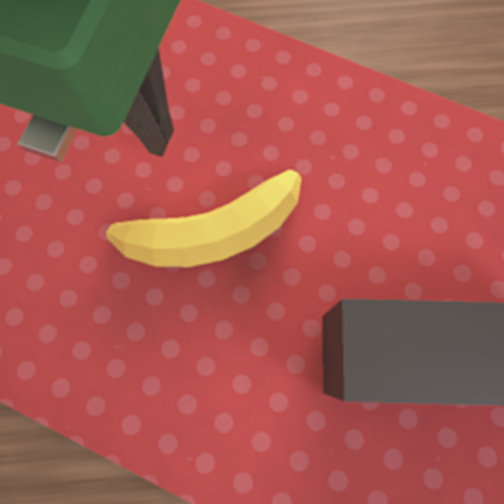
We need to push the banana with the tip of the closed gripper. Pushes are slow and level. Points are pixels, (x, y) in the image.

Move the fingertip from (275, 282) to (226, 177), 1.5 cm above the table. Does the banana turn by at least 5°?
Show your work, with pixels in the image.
In the image, it goes mostly up.
The center of mass is at (212, 227).
The push's line passes right of the center of mass.
Pushing up, right of the center of mass, turns it counterclockwise.
Answer: Yes.
